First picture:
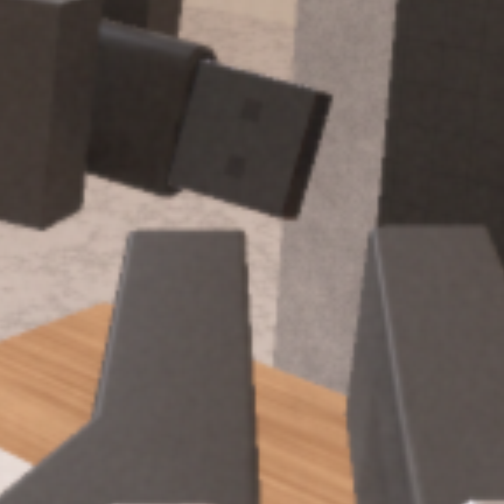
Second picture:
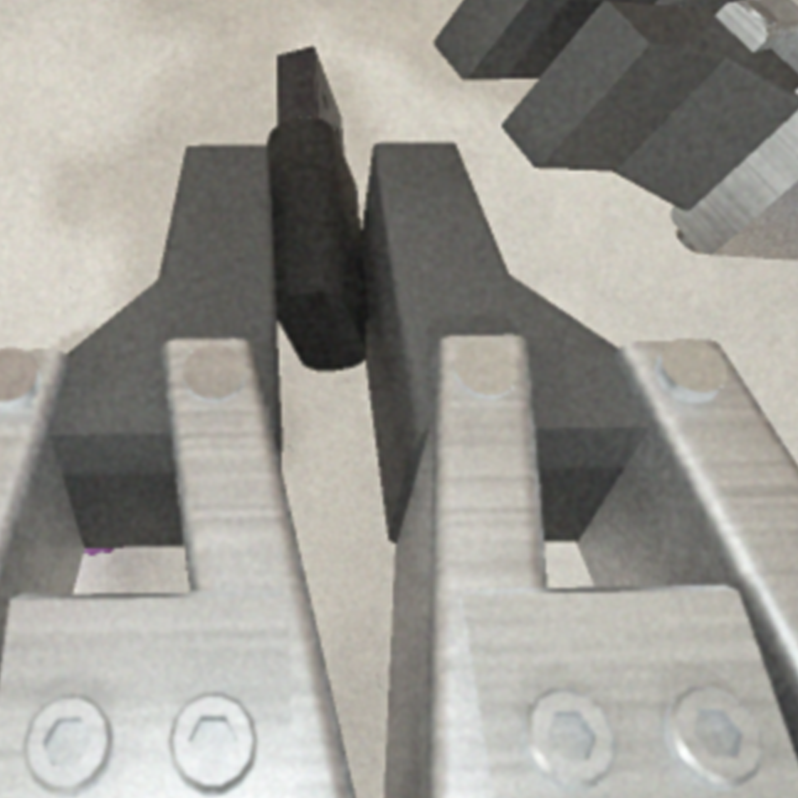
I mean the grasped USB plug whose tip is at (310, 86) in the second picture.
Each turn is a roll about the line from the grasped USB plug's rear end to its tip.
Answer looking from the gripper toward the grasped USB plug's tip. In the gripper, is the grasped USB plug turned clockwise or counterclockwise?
counterclockwise
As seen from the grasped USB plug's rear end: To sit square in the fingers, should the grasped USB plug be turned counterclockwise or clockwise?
clockwise
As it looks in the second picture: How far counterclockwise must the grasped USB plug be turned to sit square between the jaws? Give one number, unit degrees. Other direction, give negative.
-19
